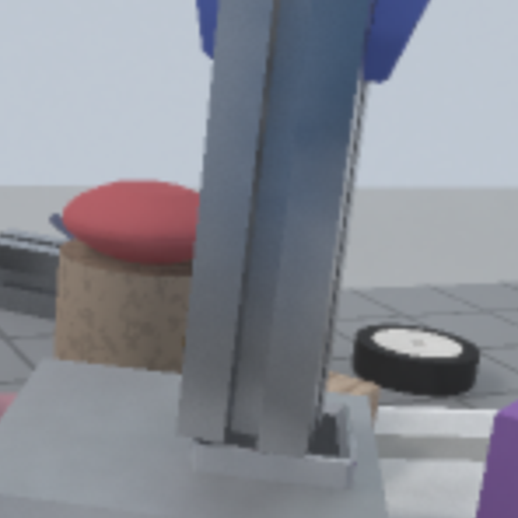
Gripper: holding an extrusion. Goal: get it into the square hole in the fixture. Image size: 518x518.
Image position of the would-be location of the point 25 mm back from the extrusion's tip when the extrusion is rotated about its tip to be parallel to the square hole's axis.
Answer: [264, 324]
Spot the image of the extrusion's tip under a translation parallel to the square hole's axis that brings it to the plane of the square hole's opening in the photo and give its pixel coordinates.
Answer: [251, 428]
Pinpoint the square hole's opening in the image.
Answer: [275, 421]
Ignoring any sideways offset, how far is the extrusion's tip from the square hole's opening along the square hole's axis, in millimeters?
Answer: 1.2 mm
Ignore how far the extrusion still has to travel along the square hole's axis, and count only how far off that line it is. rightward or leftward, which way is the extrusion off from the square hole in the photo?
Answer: leftward
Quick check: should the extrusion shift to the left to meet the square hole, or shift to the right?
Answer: It should shift to the right.
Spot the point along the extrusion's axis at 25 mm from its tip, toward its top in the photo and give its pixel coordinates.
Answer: [264, 324]
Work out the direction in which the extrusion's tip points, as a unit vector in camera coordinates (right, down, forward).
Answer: [-0.09, 0.95, 0.30]
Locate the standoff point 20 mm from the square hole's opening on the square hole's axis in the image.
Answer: [285, 344]
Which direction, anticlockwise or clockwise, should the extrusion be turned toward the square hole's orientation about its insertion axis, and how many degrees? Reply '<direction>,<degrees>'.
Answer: anticlockwise,8.7
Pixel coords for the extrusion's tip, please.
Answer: [252, 424]
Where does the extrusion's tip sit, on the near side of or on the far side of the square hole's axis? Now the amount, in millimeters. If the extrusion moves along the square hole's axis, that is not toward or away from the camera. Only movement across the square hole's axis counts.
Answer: Unclear from this view: probably between 15.0 mm to the near side and 4.0 mm to the near side. A closer look or another angle would help.
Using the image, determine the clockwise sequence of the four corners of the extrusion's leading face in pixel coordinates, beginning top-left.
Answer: [205, 393], [323, 414], [305, 459], [175, 434]
